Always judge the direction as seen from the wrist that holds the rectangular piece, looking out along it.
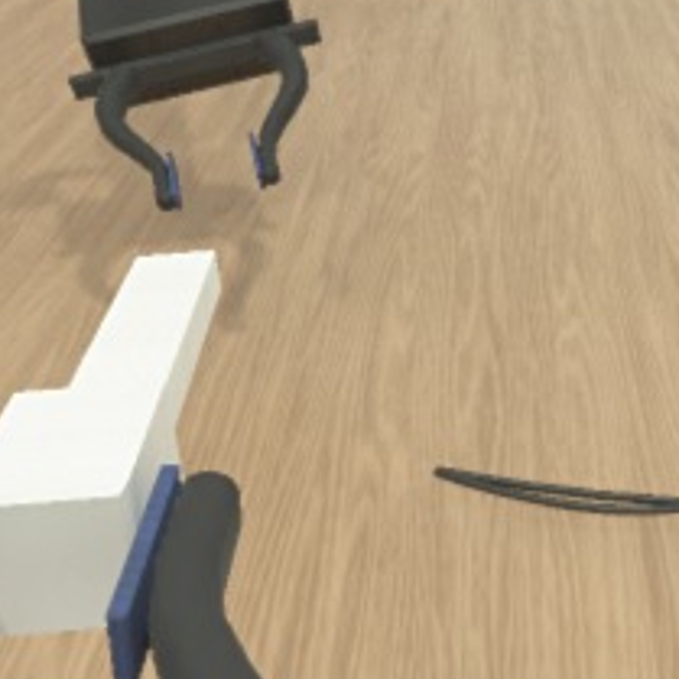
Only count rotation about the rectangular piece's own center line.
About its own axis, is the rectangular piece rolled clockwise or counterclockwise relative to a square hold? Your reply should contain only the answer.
counterclockwise
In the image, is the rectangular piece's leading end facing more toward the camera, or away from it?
away
